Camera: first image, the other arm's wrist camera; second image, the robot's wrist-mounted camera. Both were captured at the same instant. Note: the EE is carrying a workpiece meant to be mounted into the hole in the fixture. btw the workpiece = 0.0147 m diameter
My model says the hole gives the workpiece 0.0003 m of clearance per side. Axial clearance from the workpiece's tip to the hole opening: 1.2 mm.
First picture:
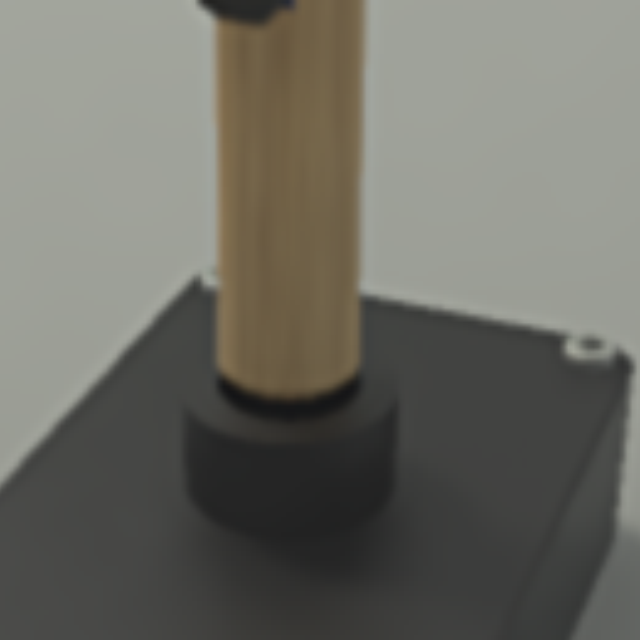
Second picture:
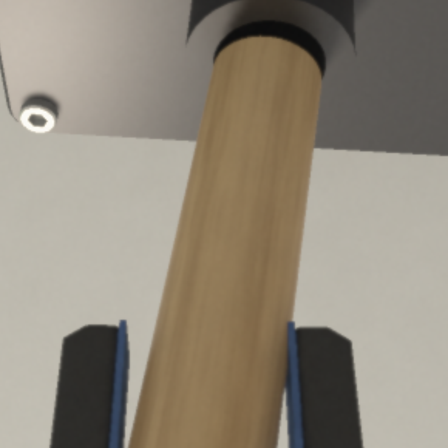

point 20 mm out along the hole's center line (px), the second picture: (264, 173)
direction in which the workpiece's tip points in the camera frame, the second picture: [0.17, -0.75, 0.64]
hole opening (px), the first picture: (289, 382)
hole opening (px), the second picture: (269, 64)
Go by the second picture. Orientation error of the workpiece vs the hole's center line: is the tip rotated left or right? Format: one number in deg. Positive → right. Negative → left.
5
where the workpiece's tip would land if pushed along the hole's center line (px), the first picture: (289, 381)
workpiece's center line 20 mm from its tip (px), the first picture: (289, 193)
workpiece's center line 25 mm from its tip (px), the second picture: (243, 214)
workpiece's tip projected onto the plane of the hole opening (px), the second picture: (268, 65)
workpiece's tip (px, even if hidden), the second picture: (267, 71)
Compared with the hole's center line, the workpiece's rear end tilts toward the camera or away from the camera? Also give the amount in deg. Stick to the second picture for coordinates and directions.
away, 1°
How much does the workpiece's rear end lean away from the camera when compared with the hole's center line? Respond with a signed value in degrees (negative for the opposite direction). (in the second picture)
1
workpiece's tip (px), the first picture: (288, 371)
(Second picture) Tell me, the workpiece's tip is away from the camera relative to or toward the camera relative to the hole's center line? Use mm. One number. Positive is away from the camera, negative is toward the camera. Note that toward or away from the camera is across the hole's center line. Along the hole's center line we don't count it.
0.1
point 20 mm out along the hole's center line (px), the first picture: (288, 212)
